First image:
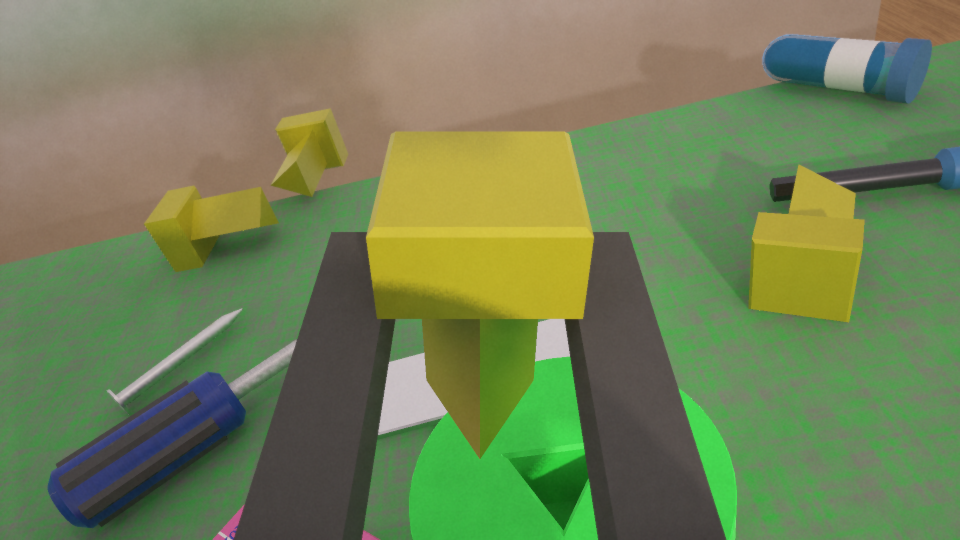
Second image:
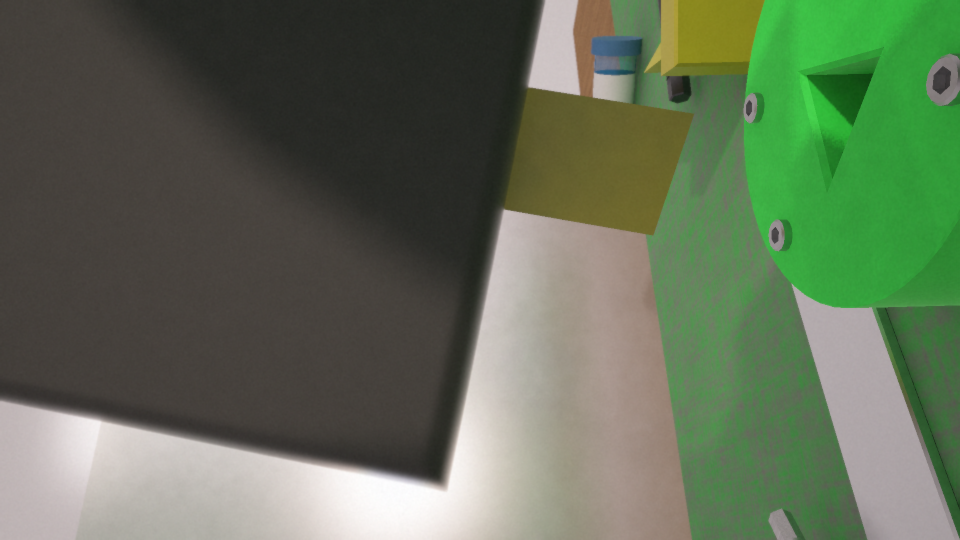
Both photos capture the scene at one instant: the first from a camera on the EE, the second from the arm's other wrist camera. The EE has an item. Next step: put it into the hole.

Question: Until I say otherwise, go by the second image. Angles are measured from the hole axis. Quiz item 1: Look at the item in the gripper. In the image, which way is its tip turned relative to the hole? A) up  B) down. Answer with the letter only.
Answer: B
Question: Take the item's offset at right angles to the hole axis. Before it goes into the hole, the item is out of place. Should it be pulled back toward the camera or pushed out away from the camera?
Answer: Pushed out
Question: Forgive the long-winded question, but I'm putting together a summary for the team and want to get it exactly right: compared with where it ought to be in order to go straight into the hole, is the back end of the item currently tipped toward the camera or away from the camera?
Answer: Away
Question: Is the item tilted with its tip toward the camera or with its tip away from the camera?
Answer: It's tilted 6.6° with its tip toward the camera.
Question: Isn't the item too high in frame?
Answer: No
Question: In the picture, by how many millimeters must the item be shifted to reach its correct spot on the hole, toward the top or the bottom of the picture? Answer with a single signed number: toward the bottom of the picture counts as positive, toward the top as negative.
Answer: -8 mm
